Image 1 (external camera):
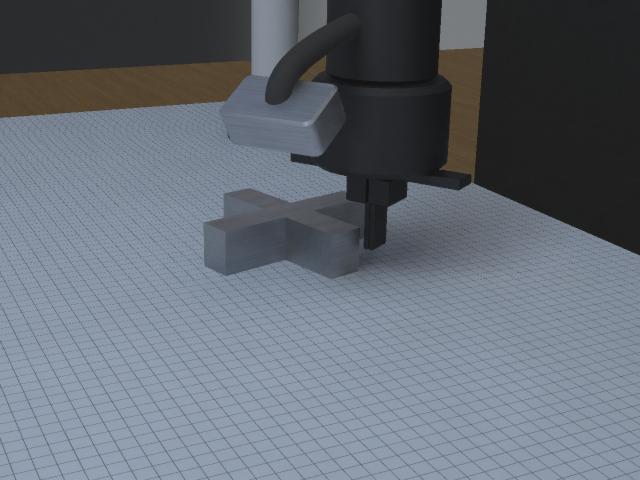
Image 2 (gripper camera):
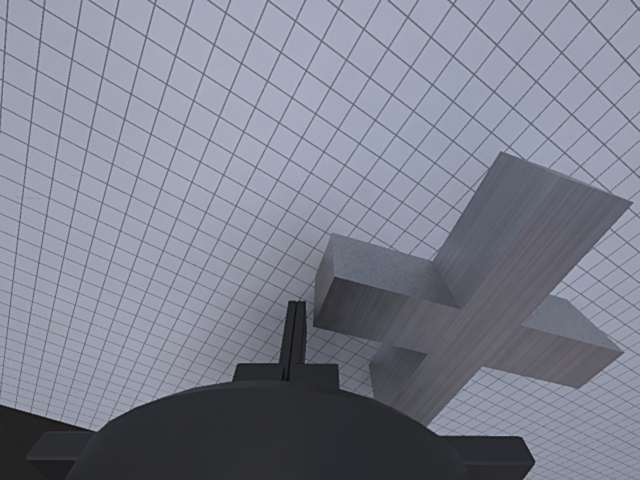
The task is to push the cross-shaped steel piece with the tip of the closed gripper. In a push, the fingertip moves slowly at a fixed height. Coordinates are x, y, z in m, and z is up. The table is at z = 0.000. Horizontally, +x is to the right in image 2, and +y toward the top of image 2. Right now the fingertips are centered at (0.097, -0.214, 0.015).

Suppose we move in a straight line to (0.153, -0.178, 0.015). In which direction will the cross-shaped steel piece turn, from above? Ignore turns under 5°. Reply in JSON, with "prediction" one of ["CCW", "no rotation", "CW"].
{"prediction": "CW"}
